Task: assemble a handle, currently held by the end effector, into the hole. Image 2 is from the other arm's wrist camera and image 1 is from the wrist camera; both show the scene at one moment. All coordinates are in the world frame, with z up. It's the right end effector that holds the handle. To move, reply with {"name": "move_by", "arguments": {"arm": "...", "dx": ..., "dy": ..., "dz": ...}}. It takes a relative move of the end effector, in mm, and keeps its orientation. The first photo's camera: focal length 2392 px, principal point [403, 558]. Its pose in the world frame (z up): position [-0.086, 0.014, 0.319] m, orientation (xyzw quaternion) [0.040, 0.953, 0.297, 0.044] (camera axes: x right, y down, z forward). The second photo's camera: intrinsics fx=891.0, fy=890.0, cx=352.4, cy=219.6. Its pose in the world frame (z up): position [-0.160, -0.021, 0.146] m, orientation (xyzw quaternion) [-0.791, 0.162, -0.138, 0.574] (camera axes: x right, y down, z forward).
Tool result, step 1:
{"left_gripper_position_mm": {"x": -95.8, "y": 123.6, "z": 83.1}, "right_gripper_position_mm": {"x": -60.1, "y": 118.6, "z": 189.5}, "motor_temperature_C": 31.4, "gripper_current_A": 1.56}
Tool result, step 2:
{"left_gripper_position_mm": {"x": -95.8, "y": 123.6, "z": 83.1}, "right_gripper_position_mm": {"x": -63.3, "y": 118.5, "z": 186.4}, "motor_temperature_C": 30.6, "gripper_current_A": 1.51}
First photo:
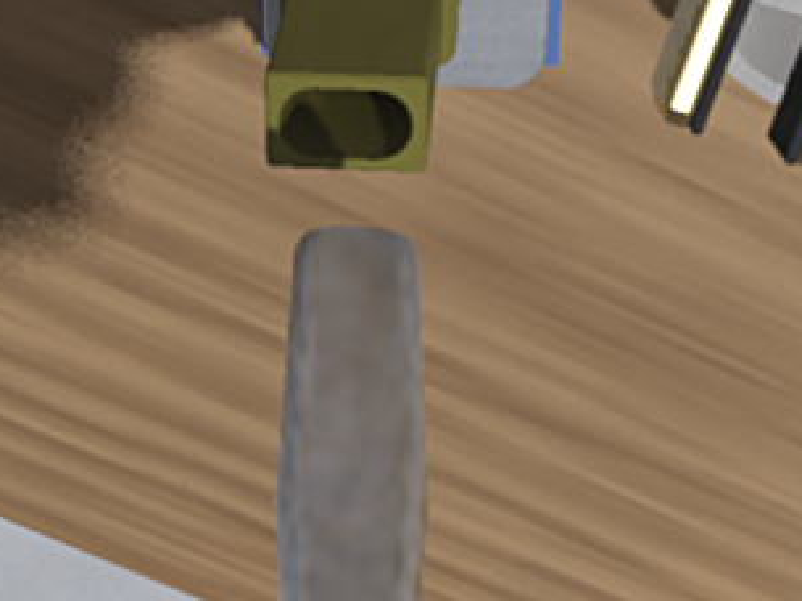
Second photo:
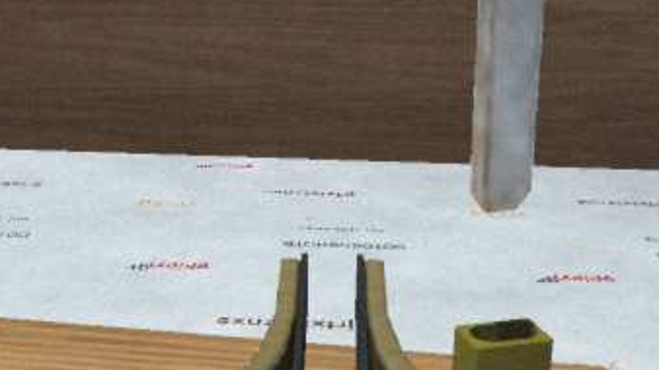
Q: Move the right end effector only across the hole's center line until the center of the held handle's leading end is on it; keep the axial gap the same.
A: {"name": "move_by", "arguments": {"arm": "right", "dx": 3.5, "dy": -0.8, "dz": 0.0}}
